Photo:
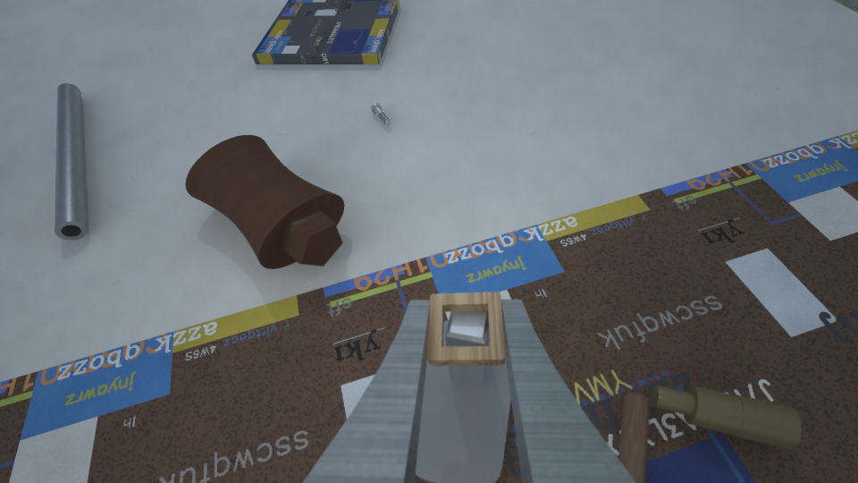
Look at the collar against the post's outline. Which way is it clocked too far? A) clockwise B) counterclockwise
B
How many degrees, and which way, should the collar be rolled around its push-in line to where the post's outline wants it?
11.4° clockwise.
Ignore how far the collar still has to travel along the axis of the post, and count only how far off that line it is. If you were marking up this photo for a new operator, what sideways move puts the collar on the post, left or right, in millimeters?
Right, 0.8 mm
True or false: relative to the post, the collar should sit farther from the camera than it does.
True
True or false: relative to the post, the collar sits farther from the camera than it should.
False
